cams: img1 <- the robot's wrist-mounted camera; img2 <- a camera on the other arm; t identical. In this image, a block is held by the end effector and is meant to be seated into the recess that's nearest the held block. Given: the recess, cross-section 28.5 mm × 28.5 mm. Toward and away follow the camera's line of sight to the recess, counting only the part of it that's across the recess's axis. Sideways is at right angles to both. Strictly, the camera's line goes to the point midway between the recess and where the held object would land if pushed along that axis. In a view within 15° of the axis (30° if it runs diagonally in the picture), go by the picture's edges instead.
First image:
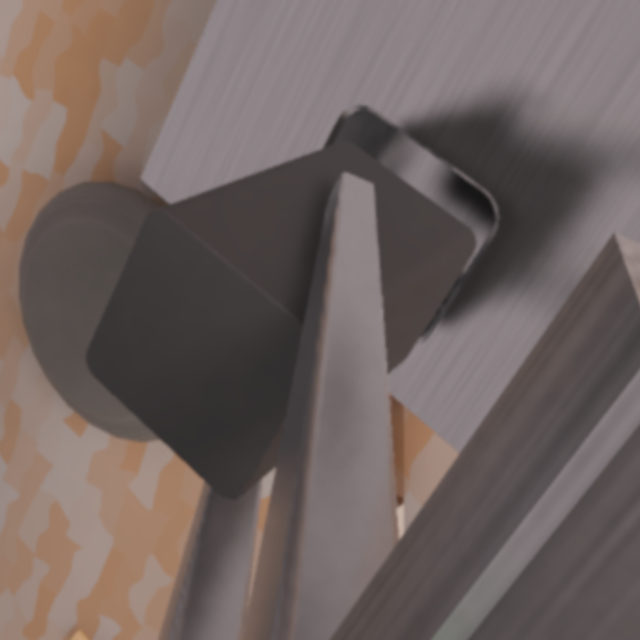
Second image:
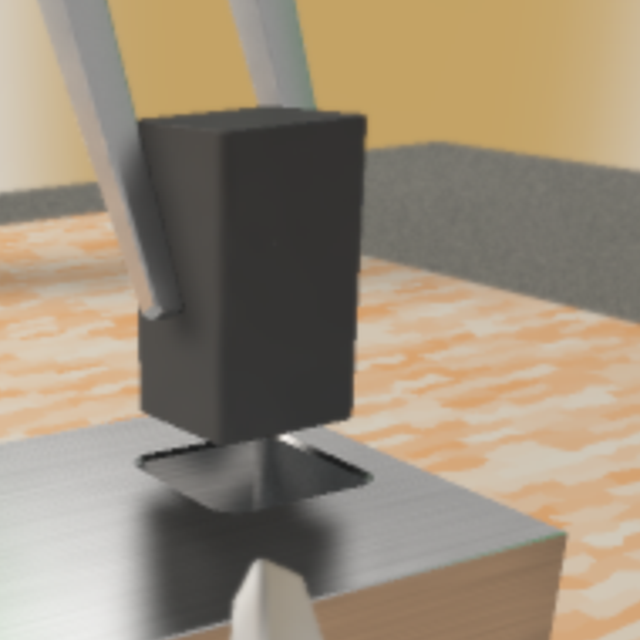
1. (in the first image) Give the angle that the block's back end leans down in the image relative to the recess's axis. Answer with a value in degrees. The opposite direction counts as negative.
1
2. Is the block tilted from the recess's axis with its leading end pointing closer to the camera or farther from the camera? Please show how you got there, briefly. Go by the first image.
If it were straight, the block would be seen about 33° from end-on
It's seen about 32° from end-on
Its back end leans 33 - 32 = 1° closer to the camera, so its leading end points farther from the camera
So: farther
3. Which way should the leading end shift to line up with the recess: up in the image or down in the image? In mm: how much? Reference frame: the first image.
2.6 mm up
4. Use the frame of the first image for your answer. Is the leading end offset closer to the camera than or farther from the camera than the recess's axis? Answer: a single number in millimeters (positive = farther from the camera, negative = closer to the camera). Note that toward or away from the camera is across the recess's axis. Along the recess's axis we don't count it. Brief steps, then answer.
The first image: leading end at x=370, y=252, recess at x=383, y=226
The second image: leading end at x=244, y=413, recess at x=251, y=469
Let g be the gap along the axis, d the offset away from the first image's camera, and s the offset downward in the first image
s ≈ 2.6 mm
In the first image it looks 3.3 mm out along the axis: 0.53 g + 0.85 d - 0.01 s = 3.3
In the second image it looks 8.7 mm out along the axis: 0.94 g + 0.04 d + 0.33 s = 8.7
Solving: g = 8.4 mm, d = -1.3 mm
So: -1.3
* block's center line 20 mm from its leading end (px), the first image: x=301, y=293
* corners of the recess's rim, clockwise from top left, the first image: x=353, y=100, x=503, y=209, x=413, y=351, x=280, y=241
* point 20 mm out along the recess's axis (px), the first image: x=314, y=260
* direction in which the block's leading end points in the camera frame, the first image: [0.53, -0.17, 0.83]
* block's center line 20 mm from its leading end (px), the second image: x=245, y=284
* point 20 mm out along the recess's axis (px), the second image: x=257, y=344
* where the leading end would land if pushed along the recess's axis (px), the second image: x=241, y=464
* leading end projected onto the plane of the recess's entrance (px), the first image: x=397, y=238
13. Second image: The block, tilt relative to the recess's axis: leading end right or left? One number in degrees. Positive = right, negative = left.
2
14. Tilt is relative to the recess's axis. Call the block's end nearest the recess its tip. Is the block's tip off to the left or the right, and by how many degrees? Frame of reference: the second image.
The right, 2°
